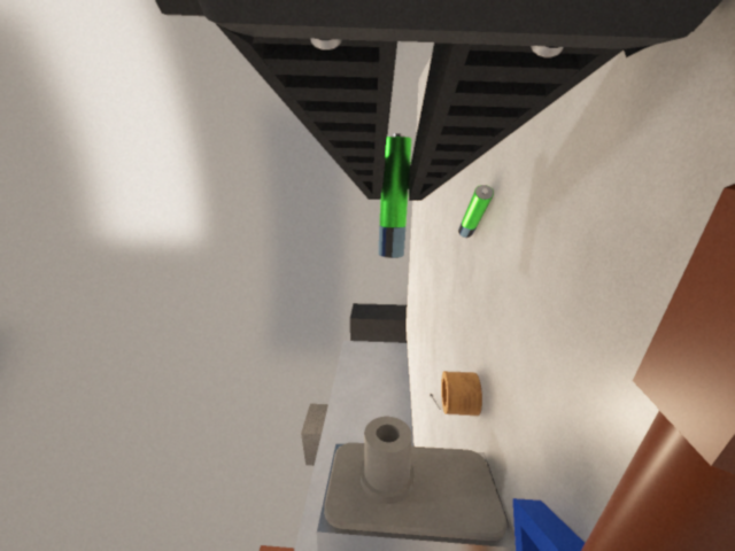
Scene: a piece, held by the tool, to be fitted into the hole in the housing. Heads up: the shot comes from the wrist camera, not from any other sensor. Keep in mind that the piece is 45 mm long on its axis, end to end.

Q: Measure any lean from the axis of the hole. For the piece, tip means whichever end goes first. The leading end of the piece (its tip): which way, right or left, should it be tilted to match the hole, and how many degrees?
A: Right, 2°
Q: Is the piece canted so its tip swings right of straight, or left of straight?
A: Left
